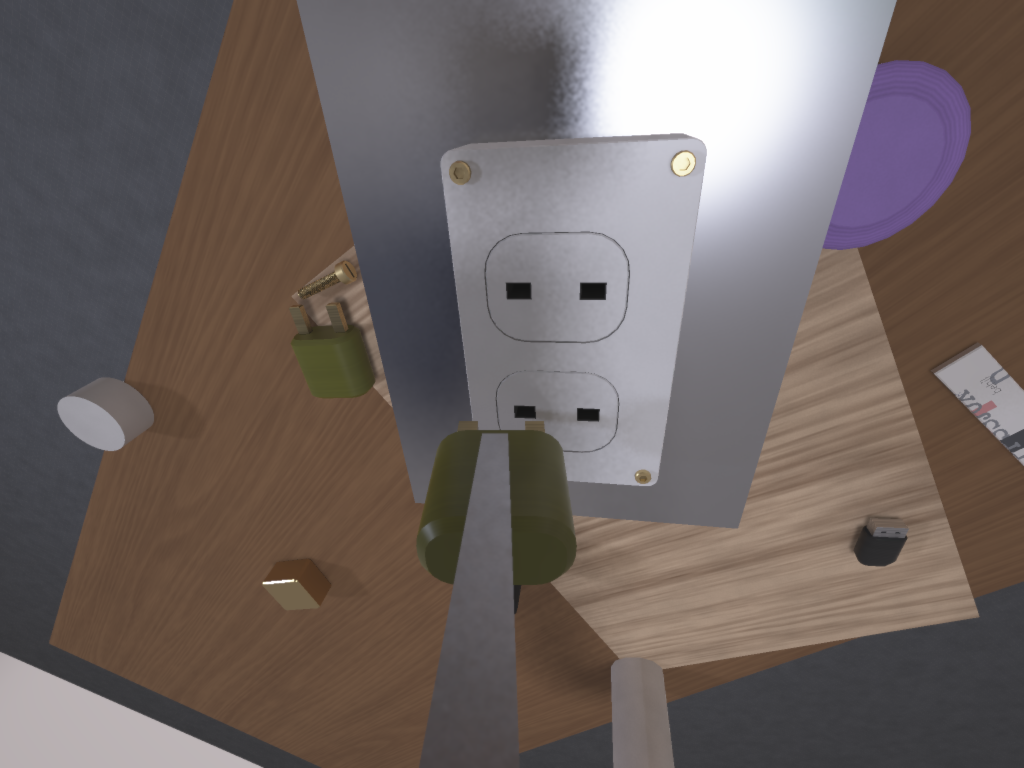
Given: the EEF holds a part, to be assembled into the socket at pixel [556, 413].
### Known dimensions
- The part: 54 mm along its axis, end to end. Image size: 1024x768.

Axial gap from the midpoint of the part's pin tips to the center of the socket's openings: 9.3 mm
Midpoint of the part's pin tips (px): (501, 425)
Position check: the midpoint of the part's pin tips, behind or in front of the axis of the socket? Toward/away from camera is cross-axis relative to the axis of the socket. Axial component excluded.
Behind
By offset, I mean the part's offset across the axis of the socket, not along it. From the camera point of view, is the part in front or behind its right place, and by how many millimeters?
Behind, 2.9 mm
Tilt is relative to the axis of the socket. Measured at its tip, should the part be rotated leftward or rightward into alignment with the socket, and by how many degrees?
Rightward, 9°
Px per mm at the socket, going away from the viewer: 2.3
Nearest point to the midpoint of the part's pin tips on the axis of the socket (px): (554, 429)
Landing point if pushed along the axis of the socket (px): (506, 409)
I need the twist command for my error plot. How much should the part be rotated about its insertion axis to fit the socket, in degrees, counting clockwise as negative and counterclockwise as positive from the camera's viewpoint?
3°
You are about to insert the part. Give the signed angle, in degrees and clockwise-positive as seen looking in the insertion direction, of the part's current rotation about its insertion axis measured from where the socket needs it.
+3°
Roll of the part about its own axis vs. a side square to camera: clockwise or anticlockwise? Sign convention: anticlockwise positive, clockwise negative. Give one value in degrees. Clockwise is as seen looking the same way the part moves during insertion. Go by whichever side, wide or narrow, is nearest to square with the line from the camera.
3
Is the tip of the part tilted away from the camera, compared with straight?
Yes
